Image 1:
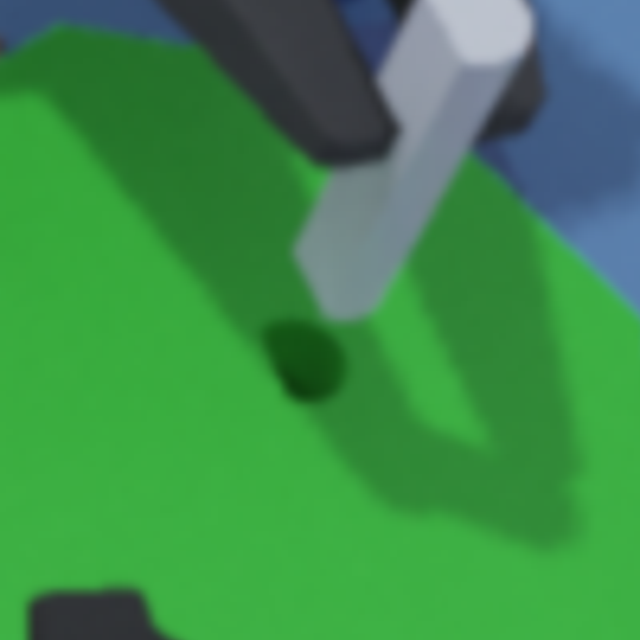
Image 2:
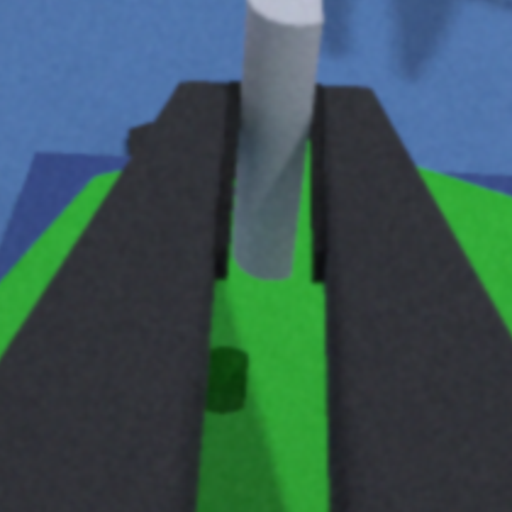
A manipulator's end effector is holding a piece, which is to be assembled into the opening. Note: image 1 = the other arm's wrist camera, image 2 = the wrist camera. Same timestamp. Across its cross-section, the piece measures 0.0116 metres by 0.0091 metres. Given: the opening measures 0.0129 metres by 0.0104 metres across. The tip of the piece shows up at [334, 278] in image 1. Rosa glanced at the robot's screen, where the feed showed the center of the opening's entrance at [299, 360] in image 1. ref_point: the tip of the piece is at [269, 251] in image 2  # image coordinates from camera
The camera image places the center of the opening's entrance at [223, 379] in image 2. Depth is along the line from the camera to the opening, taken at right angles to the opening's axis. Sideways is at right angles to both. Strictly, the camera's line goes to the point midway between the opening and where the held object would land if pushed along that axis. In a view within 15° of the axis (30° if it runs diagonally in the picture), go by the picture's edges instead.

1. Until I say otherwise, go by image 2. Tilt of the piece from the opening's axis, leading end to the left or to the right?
Left
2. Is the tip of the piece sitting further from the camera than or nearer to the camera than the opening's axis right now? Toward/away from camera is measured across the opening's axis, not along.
Further
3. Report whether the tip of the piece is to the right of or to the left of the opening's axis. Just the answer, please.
Right
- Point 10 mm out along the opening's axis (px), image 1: [325, 318]
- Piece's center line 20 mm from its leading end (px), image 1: [388, 177]
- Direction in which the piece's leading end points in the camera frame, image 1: [-0.06, 0.46, 0.89]
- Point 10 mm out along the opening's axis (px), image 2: [223, 343]
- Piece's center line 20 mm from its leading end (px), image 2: [279, 156]
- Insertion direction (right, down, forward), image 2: [-0.02, 0.79, 0.62]
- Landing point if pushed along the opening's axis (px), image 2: [266, 357]
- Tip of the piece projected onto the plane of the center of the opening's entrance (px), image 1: [262, 399]
